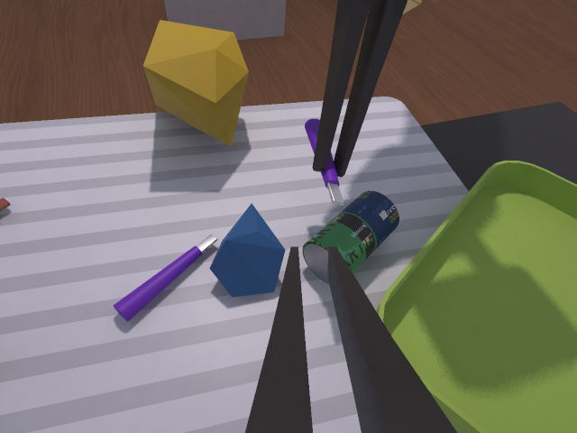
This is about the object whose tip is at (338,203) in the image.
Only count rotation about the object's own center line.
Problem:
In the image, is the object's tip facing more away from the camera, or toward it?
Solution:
toward

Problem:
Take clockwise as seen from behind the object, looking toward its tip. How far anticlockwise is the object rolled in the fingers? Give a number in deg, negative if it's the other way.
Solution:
0

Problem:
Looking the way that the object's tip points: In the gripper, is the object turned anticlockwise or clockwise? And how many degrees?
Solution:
0°
